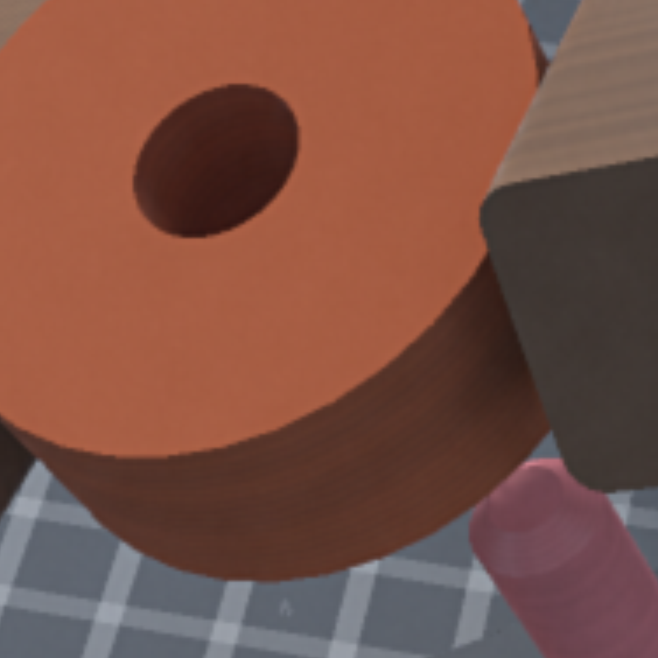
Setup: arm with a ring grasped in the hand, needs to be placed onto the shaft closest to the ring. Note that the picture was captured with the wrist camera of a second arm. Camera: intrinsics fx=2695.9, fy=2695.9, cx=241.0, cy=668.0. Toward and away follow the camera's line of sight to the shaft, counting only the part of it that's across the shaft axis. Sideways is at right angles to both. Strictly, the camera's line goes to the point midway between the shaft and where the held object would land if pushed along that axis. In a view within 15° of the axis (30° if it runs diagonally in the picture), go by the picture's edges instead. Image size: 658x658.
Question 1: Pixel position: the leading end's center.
[320, 307]
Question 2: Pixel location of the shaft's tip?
[524, 499]
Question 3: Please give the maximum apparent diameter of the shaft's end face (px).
81
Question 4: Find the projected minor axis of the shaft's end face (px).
60
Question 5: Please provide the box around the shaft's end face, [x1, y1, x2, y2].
[486, 465, 562, 532]
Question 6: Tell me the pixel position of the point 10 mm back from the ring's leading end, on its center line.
[222, 169]
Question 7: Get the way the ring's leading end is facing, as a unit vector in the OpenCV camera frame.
[0.39, 0.41, 0.82]
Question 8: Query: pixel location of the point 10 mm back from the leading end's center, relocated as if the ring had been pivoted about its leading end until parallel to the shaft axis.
[211, 146]
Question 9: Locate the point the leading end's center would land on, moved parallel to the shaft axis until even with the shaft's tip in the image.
[456, 510]
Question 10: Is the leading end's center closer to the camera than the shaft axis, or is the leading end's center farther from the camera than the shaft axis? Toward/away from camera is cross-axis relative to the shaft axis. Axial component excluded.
Farther
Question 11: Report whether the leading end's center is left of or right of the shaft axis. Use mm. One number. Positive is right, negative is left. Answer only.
-2.8
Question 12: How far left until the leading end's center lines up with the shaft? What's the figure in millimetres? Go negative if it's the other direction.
-2.8
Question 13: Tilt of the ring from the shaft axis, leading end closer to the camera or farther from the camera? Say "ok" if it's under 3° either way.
Farther
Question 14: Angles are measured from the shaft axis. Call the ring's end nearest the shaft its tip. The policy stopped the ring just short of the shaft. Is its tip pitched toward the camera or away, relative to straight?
Its tip is pitched away from the camera.
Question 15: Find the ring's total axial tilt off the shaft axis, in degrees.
8
